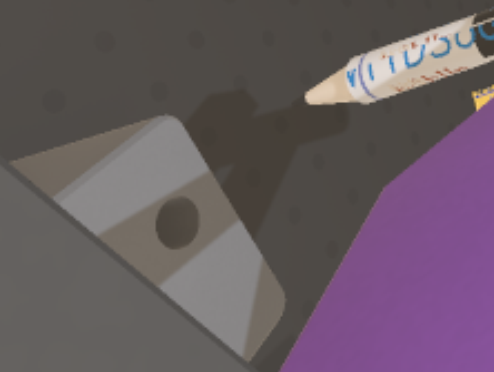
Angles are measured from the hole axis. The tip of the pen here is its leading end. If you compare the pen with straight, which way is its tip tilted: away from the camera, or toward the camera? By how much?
Away from the camera, 2 degrees
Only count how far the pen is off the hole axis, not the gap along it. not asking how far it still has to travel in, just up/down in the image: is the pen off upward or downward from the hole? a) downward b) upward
b
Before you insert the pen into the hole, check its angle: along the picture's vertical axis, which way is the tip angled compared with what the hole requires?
Down
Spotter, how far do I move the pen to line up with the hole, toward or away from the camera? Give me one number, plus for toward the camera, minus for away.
-2.4 mm
